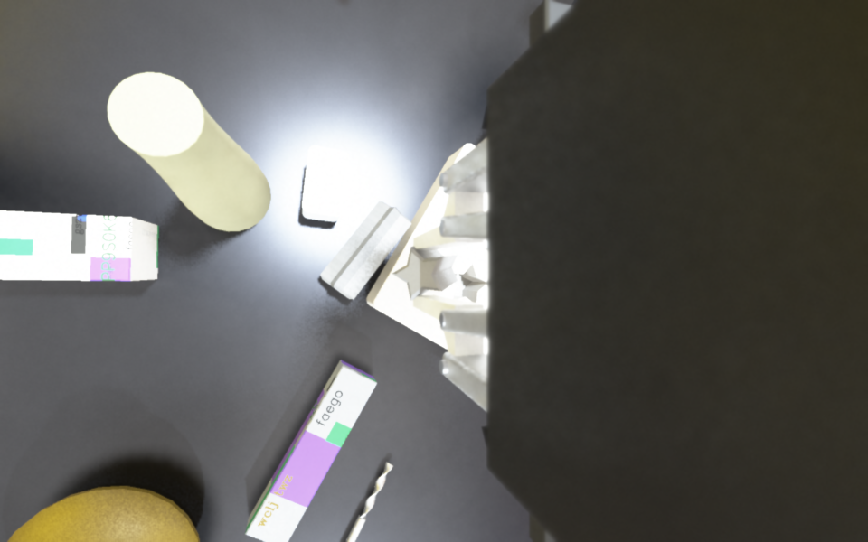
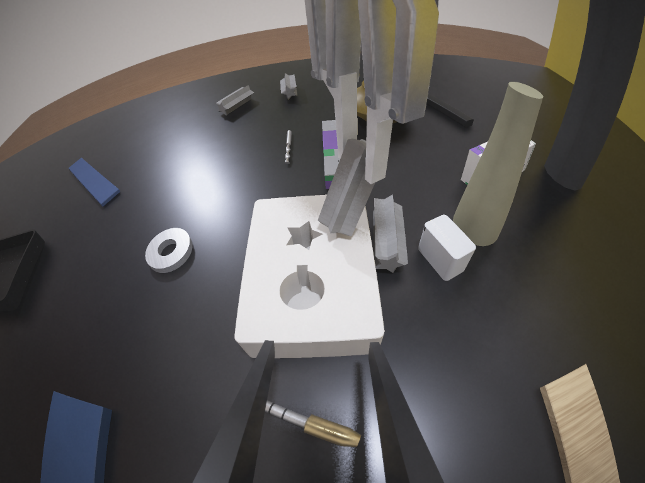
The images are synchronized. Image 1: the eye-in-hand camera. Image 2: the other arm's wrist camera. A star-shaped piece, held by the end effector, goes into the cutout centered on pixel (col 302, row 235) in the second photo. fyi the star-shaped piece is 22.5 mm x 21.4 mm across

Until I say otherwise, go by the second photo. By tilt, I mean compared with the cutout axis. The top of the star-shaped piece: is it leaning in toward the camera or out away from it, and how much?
Out away from the camera, 17 degrees
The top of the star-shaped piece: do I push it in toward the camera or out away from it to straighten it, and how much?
In toward the camera, 17 degrees
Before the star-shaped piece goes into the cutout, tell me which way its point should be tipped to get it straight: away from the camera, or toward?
Away
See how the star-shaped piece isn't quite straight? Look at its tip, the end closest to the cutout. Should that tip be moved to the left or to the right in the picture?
Right
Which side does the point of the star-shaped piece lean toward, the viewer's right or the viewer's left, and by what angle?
The viewer's left, 23°
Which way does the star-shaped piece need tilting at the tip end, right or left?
Right
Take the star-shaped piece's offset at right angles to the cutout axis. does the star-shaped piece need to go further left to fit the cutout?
yes
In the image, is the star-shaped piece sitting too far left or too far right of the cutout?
Right
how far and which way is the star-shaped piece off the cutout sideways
20.4 mm right
